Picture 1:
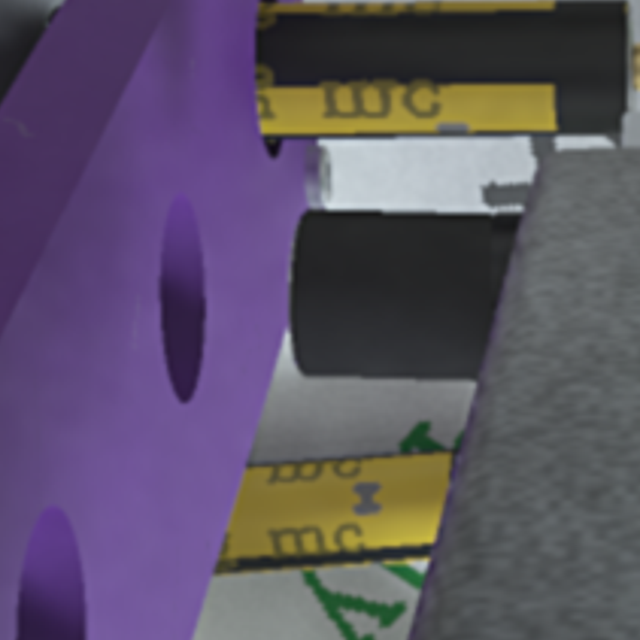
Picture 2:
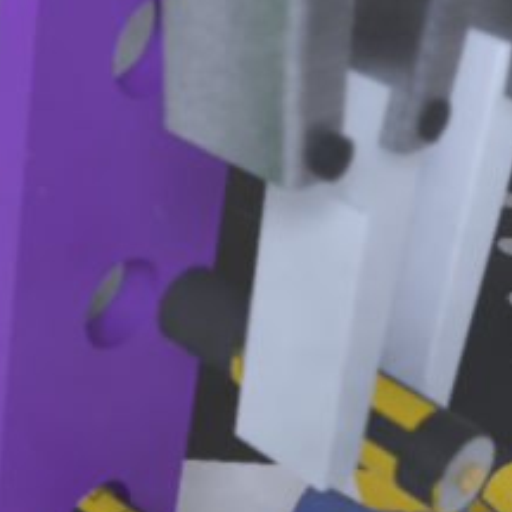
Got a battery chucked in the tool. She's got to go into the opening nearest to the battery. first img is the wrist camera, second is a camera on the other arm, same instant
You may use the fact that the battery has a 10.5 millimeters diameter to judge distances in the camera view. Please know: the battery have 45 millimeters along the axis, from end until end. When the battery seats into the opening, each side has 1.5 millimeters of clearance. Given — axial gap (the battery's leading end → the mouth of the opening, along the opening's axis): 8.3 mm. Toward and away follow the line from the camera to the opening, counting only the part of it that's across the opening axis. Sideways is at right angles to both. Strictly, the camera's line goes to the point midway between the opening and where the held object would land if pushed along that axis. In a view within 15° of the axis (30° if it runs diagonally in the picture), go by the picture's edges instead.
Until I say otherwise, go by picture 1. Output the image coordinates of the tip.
(301, 292)
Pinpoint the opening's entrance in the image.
(183, 298)
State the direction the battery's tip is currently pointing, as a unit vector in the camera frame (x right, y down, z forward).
[-1.00, -0.03, 0.00]
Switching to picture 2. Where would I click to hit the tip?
(184, 300)
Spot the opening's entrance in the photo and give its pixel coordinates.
(122, 303)
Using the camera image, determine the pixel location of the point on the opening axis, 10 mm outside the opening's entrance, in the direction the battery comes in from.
(177, 338)
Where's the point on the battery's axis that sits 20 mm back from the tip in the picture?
(301, 373)
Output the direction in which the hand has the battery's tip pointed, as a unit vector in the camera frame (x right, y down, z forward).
[-0.63, -0.38, 0.67]
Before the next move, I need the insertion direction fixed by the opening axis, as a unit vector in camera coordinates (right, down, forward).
[-0.66, -0.39, 0.64]
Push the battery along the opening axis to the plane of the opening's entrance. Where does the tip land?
(139, 272)
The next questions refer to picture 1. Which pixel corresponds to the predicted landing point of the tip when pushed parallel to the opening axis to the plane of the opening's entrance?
(167, 293)
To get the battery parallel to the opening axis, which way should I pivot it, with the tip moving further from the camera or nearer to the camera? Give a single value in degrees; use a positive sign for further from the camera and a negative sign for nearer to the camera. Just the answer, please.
0
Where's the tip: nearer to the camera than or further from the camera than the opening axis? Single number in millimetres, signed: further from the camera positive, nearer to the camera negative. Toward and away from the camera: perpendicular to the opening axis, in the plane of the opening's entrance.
-4.7
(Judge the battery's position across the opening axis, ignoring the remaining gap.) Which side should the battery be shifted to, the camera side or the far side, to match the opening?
The far side, 4.7 mm.
